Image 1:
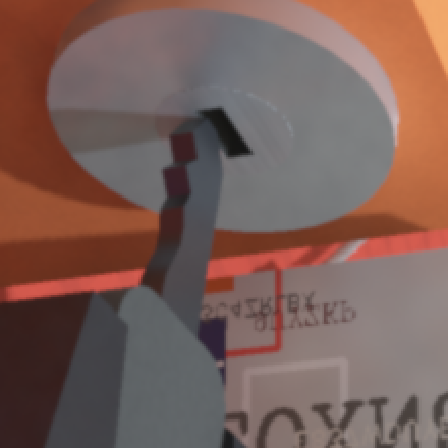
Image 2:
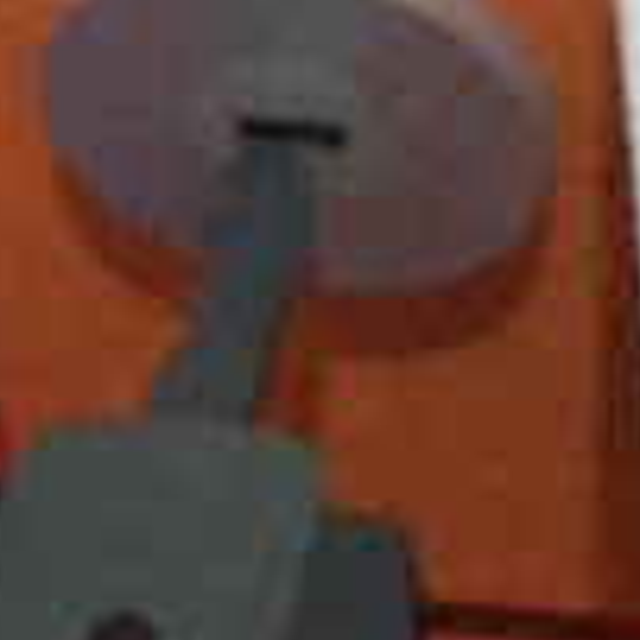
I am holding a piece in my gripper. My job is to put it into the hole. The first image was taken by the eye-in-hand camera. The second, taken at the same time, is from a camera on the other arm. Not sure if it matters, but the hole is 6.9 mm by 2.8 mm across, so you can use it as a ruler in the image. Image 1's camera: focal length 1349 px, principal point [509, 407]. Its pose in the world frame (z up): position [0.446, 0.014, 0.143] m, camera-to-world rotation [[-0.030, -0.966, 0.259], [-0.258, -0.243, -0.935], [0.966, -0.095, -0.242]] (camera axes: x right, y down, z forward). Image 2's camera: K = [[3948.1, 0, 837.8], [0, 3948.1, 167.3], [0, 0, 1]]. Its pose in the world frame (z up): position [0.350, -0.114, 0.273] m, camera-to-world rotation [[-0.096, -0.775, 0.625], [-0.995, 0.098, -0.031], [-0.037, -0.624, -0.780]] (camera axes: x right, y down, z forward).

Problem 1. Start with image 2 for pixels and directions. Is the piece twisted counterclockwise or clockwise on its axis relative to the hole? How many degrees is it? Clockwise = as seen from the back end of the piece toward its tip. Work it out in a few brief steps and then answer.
Across its tip, its midline runs from [257, 150] to [288, 153]
Matched to the hole, that would run from [257, 150] to [288, 153]
So it's rolled about 0°
Final answer: 0°
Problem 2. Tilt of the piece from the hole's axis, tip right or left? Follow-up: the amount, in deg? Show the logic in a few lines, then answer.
Tip at [272, 152]
30 mm back along its center line: [152, 570]
If it were straight, that would be at [152, 569]
The difference has a component of 0.2 px right
At about 18.16 px/mm, that's 0.2 / 18.16 = 0.0 mm
Its back end leans asin(0.0 / 30) = 0° that way
Final answer: 0°
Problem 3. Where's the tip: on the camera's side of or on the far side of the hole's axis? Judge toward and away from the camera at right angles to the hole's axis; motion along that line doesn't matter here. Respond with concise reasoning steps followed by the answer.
Image 2: tip at [272, 152], hole at [291, 134]
Image 1: tip at [200, 127], hole at [224, 132]
Let g be the gap along the axis, d the offset away from image 2's camera, and s the offset to the right in image 2
s ≈ -0.8 mm
In image 2 it looks 1.4 mm out along the axis: 0.8 g + 0.6 d = 1.4
In image 1 it looks -2.2 mm across the axis (right is positive): -0.97 d + 0.23 s = -2.2
Solving: g = 0.2 mm, d = 2.1 mm
Final answer: Far side
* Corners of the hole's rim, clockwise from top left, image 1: [193, 110], [221, 106], [254, 153], [227, 158]
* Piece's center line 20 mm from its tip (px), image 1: [167, 315]
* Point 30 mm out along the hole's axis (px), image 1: [176, 426]
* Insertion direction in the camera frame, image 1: [0.03, -0.88, 0.47]
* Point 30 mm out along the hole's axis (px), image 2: [172, 553]
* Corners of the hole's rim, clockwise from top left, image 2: [232, 114], [344, 124], [350, 153], [239, 143]
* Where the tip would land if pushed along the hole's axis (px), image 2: [273, 150]
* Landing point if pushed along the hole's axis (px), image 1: [200, 125]
